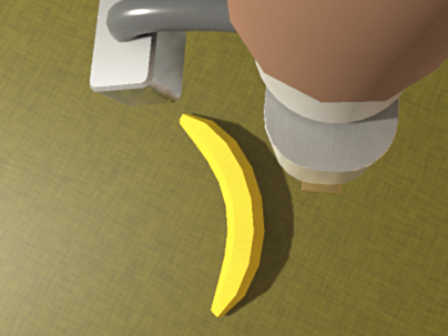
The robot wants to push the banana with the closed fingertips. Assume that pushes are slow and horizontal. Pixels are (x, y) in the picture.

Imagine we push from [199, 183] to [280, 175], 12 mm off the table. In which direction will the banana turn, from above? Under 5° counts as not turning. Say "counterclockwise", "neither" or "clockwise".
clockwise
